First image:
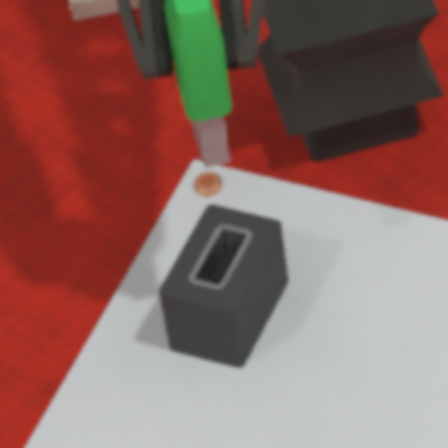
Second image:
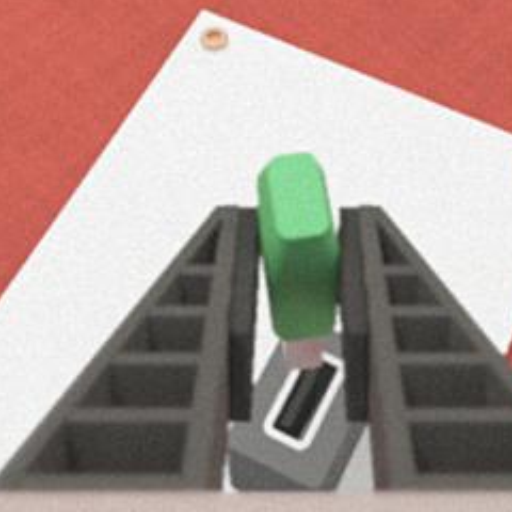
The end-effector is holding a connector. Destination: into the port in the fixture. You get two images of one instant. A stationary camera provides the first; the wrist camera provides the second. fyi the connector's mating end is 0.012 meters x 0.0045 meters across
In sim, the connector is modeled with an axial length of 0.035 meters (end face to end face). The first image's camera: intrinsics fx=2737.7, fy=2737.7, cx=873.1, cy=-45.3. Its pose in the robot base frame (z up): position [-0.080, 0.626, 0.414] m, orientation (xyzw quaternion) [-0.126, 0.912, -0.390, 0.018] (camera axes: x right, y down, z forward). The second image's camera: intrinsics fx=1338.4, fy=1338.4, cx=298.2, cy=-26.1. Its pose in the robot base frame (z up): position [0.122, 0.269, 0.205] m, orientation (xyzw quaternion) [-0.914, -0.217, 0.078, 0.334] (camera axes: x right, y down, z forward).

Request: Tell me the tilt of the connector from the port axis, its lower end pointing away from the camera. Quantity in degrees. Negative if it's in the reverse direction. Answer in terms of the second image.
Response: 3

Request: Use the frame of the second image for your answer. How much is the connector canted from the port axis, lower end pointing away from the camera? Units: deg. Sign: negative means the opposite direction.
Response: 3

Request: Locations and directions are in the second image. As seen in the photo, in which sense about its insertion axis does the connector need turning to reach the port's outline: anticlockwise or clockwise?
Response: clockwise

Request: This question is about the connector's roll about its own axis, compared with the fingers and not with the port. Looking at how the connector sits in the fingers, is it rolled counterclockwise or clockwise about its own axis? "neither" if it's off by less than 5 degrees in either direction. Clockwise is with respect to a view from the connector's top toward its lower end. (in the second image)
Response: Counterclockwise

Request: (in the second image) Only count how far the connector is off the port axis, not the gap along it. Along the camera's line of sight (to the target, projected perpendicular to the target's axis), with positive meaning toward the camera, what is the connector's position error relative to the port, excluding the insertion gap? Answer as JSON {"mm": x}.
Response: {"mm": 2.2}
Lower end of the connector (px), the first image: (210, 143)
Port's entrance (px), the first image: (220, 256)
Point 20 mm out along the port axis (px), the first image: (209, 184)
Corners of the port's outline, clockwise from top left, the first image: (222, 228), (247, 234), (219, 285), (193, 279)
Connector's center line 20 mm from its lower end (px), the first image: (198, 59)
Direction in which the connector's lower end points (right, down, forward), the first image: [-0.05, 0.76, 0.65]
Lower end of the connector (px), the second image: (297, 323)
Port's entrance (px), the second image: (305, 397)
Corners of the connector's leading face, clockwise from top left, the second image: (273, 281), (308, 277), (322, 367), (286, 372)
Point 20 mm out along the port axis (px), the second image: (306, 336)
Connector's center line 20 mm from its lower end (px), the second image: (297, 255)
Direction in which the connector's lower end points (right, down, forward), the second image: [0.00, 0.60, 0.80]
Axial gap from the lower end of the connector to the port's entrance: 28.3 mm
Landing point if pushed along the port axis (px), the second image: (297, 412)
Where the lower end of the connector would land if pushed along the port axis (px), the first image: (226, 246)

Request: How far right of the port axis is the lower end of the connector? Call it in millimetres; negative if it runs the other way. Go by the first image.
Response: 1.3
